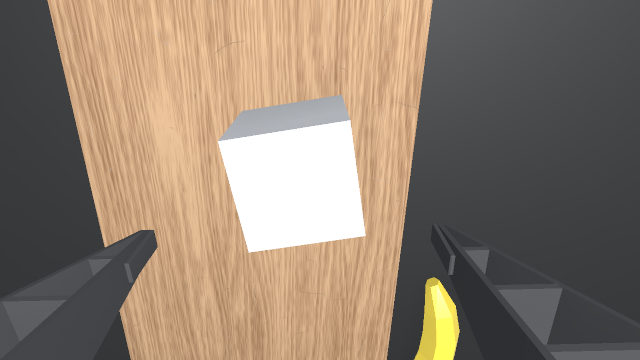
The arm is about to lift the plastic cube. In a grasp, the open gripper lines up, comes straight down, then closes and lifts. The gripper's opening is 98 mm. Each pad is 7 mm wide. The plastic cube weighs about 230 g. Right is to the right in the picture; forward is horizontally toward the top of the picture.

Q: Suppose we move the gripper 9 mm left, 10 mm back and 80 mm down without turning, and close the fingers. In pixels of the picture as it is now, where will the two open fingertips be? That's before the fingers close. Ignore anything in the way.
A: (197, 177) and (372, 173)

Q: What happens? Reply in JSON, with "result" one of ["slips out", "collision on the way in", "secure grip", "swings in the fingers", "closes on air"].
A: {"result": "secure grip"}
